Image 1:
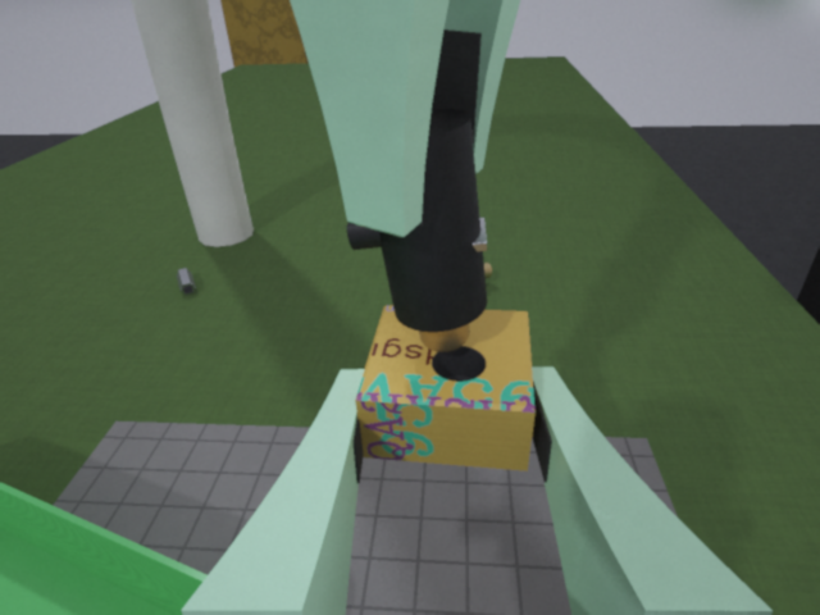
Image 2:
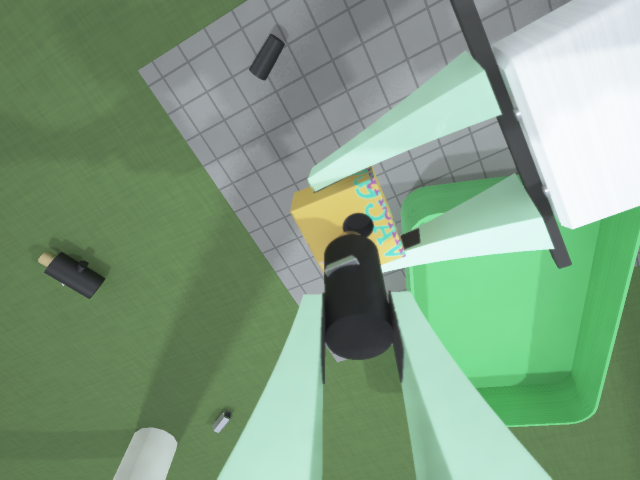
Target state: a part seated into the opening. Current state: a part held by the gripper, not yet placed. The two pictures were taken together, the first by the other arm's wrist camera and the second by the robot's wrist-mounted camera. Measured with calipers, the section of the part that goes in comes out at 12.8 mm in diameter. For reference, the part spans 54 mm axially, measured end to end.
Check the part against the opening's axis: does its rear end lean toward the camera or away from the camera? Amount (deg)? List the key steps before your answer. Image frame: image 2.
If it were straight, the part would be seen about 30° from end-on
It's seen about 37° from end-on
Its rear end leans 37 - 30 = 7° away from the camera, so its tip points toward the camera
Final answer: Away, 7°

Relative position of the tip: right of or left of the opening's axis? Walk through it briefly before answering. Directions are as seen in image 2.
Tip at (349, 241), opening at (358, 226)
Gap along the axis ≈ 3.1 mm
Pushed straight in, it lands at (349, 238)
Its miss has a component of 9.8 px left
Scale that way ≈ 2.29 px/mm
Offset = 9.8 / 2.29 = 4.3 mm
Final answer: Left

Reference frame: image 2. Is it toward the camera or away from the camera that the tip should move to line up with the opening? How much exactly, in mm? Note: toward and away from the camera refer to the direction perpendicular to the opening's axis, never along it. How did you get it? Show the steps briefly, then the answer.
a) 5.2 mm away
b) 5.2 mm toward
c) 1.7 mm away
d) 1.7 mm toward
Image 2: tip at (349, 241), opening at (358, 226)
Image 1: tip at (445, 338), opening at (458, 362)
Let g be the gap along the axis, d the offset away from image 2's camera, and s the offset to the right in image 2
s ≈ -4.3 mm
In image 2 it looks 6.0 mm out along the axis: 0.47 g + 0.88 d + 0.02 s = 6.0
In image 1 it looks 6.2 mm out along the axis: 0.75 g + 0.23 d - 0.61 s = 6.2
Solving: g = 3.2 mm, d = 5.2 mm
Final answer: b
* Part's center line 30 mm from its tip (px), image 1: (429, 231)
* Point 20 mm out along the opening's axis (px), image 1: (459, 295)
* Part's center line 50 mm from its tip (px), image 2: (358, 329)
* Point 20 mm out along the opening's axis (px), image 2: (360, 250)
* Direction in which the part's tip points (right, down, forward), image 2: [0.00, -0.59, 0.81]
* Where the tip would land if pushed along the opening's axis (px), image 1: (445, 347)

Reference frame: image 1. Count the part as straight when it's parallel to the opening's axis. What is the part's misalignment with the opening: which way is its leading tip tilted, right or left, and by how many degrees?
Right, 6 degrees

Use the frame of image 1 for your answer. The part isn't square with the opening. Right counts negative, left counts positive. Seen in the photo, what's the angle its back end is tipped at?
6°
